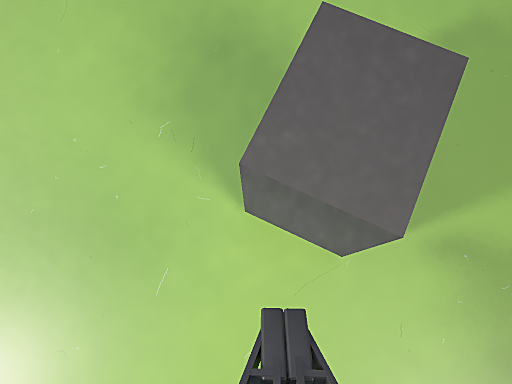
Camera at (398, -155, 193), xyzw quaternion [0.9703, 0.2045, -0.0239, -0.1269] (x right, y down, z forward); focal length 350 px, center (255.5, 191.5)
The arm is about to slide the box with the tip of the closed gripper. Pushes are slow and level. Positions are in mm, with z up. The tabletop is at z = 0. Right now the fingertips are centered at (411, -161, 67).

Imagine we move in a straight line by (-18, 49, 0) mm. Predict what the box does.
It slides, and turns clockwise by about 10° (seen from above).
